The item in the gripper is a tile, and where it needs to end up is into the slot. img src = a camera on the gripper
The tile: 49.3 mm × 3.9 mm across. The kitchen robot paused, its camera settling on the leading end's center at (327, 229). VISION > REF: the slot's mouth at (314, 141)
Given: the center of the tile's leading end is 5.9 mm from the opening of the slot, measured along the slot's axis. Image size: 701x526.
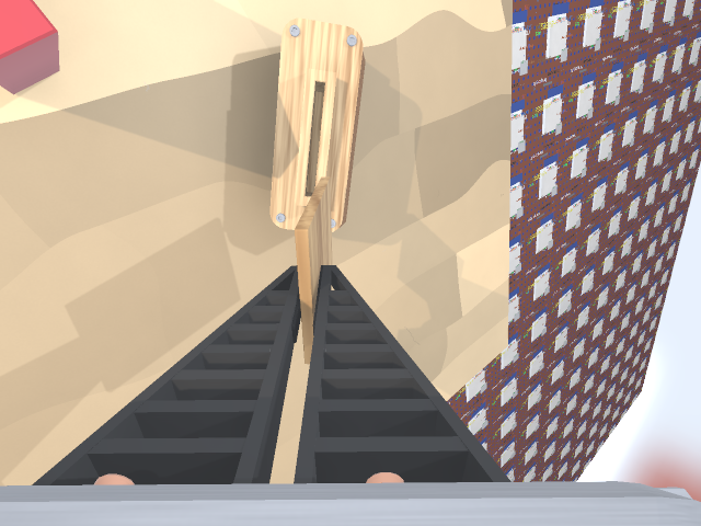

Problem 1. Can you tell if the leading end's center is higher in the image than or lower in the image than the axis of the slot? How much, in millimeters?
Lower, 39.3 mm
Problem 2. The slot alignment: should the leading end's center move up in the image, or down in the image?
Up
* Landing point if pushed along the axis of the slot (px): (327, 227)
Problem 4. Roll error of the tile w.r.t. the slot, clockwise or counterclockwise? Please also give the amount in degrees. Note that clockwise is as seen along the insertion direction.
Counterclockwise, 7.5°
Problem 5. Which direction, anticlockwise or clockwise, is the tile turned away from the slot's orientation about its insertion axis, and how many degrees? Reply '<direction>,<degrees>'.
anticlockwise,7.5
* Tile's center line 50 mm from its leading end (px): (312, 283)
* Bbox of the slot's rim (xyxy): [305, 81, 325, 197]
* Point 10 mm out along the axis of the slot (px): (314, 140)
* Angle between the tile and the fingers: 3.6°
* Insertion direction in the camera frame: [-0.09, -0.27, 0.96]
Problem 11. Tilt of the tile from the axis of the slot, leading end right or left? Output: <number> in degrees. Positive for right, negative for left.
+7.8
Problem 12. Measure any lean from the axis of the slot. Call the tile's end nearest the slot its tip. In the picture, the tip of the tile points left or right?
right
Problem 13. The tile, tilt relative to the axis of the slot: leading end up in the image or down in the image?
Up
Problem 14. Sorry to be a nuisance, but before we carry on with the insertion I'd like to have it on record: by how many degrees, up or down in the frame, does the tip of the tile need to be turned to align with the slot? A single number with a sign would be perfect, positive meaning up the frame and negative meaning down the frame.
-10.9°
